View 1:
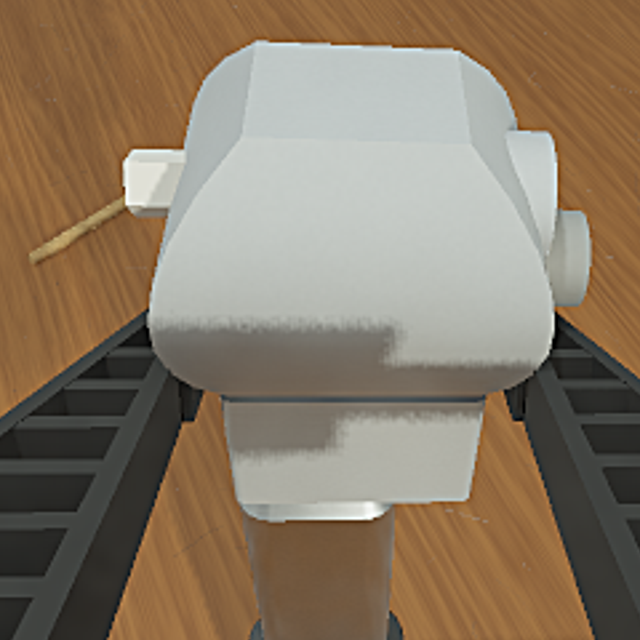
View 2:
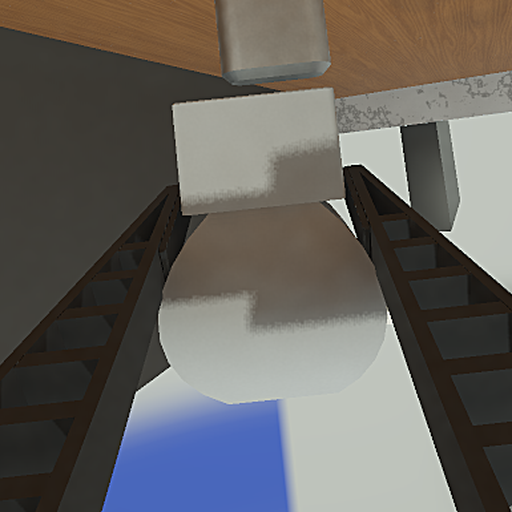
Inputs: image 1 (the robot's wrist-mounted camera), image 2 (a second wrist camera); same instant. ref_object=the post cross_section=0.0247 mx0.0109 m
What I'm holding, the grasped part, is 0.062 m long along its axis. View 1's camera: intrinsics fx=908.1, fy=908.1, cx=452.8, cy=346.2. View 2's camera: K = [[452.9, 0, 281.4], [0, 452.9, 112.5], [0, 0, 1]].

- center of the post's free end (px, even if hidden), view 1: (317, 482)
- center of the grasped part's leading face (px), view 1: (354, 447)
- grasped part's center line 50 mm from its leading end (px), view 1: (357, 185)
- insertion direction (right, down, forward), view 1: [-0.08, 0.65, 0.75]
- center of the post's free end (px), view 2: (277, 79)
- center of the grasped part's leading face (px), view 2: (255, 99)
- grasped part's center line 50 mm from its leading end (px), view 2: (278, 318)
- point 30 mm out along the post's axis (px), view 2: (292, 214)
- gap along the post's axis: 3.4 mm
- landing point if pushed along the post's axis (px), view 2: (253, 84)
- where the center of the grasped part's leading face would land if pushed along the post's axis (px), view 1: (354, 459)
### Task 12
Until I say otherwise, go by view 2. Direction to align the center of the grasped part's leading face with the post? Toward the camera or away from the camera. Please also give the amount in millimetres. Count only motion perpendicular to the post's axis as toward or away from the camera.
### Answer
toward, 4.3 mm
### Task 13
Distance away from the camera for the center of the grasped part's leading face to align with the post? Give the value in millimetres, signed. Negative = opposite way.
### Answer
-4.3
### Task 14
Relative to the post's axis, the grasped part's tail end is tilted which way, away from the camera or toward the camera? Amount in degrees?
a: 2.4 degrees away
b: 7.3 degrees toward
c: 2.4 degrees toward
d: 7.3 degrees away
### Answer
a
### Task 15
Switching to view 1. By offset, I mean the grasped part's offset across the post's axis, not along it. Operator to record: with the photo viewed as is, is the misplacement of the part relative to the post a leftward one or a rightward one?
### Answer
Rightward
